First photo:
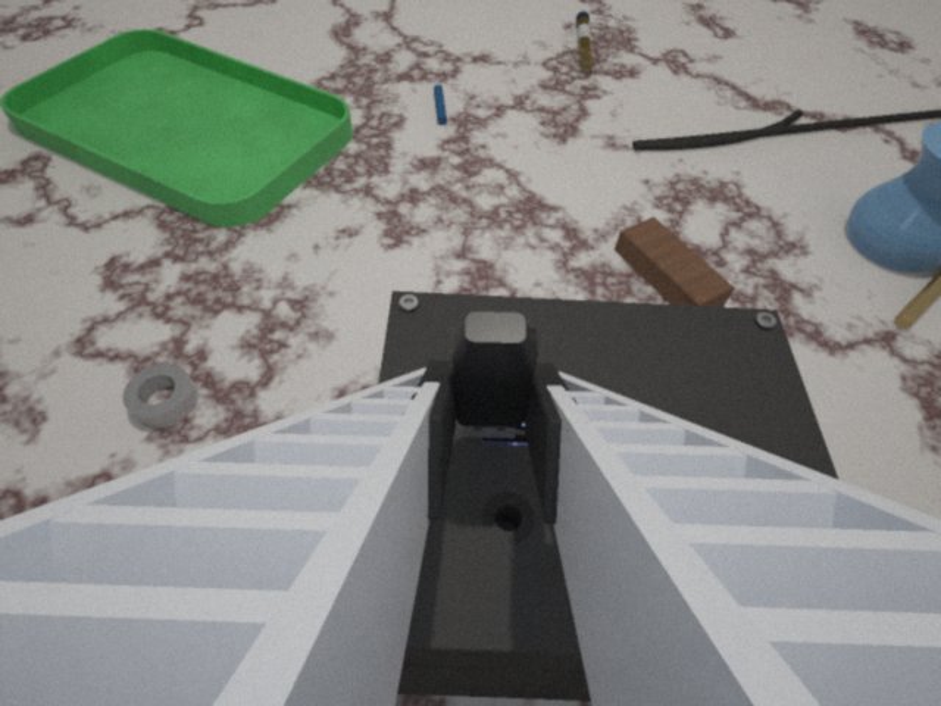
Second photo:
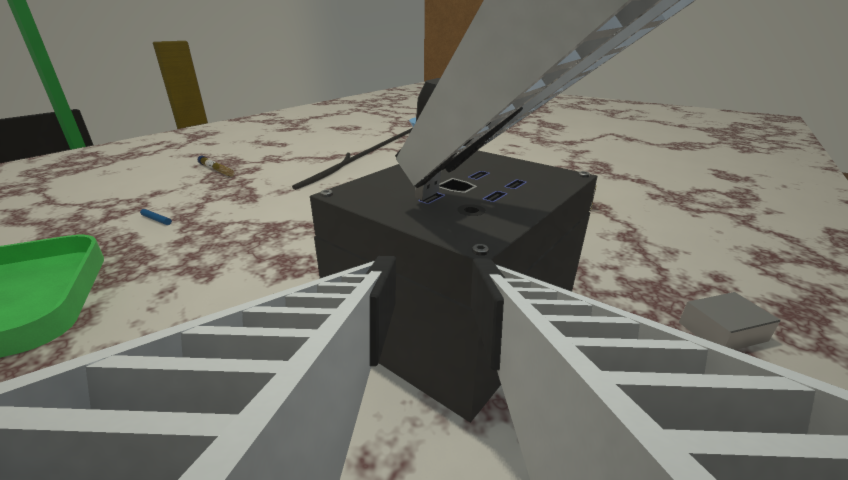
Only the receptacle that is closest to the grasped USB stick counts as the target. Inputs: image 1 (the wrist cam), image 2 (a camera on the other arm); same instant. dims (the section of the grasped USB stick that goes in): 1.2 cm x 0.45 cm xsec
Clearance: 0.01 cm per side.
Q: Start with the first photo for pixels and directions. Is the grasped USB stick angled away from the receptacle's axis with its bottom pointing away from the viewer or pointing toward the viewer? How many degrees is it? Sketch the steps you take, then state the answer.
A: If it were straight, the grasped USB stick would be seen about 28° from end-on
It's seen about 21° from end-on
Its back end leans 28 - 21 = 7° toward the viewer, so its bottom points away from the viewer
Final answer: 7° away

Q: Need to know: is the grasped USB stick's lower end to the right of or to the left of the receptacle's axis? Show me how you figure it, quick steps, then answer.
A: Bottom at (489, 428), receptacle at (507, 433)
Gap along the axis ≈ 3.2 mm
Pushed straight in, it lands at (488, 435)
Its miss has a component of 18.8 px to the left
Scale that way ≈ 4.1 px/mm
Offset = 18.8 / 4.1 = 4.6 mm
Final answer: left

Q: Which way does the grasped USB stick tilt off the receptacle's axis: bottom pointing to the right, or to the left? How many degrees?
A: 1° right
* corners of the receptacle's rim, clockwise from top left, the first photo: (482, 423), (532, 425), (533, 443), (482, 441)
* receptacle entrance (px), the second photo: (431, 197)
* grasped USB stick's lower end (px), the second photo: (426, 194)
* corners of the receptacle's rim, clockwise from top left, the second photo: (419, 200), (435, 192), (444, 195), (427, 203)
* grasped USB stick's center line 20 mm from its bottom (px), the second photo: (431, 151)
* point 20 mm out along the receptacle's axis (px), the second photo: (432, 154)
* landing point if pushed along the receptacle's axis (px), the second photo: (426, 201)
